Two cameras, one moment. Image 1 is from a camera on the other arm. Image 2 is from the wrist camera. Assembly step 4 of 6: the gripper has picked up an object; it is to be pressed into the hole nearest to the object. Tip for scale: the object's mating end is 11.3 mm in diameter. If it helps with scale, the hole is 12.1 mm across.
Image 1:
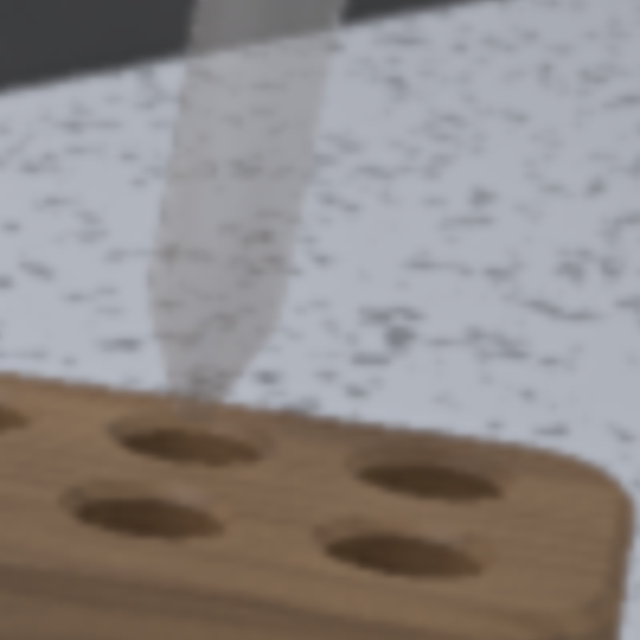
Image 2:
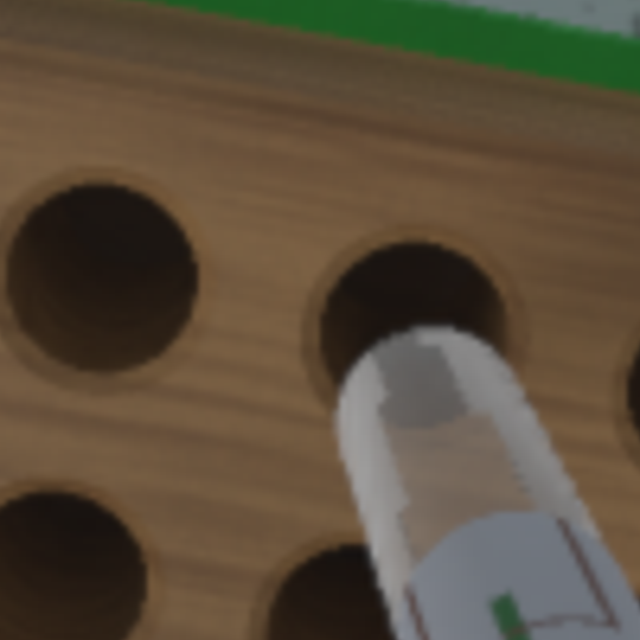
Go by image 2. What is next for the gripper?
Tilt the object's tail end 5 degrees left and 3 degrees toward the top of the picture, pivoting on its tip. Move the object 2.0 mm toward the top of the picture. Then guide it straight in.
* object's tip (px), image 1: [192, 415]
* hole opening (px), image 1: [192, 438]
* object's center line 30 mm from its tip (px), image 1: [256, 74]
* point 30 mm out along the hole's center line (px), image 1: [224, 92]
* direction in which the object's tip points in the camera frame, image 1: [-0.12, 0.94, 0.32]
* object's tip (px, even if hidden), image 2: [413, 378]
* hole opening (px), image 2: [415, 338]
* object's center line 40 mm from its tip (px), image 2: [496, 579]
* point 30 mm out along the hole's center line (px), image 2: [429, 443]
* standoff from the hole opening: 2.6 mm
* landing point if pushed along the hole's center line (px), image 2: [412, 370]
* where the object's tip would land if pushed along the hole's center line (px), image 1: [190, 445]
